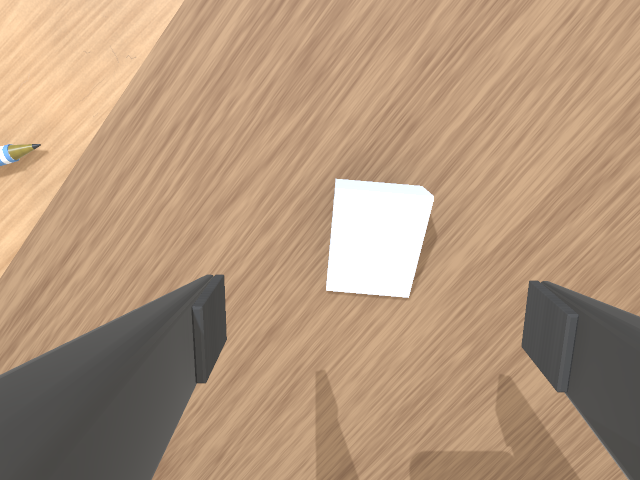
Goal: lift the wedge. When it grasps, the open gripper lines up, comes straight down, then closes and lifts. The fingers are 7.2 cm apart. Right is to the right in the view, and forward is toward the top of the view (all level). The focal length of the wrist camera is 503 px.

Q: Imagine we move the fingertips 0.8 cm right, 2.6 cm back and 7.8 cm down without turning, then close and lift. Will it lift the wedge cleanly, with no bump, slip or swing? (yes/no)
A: no

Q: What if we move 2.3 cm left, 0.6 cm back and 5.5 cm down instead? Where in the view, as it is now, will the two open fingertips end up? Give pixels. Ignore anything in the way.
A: (196, 262) and (400, 266)
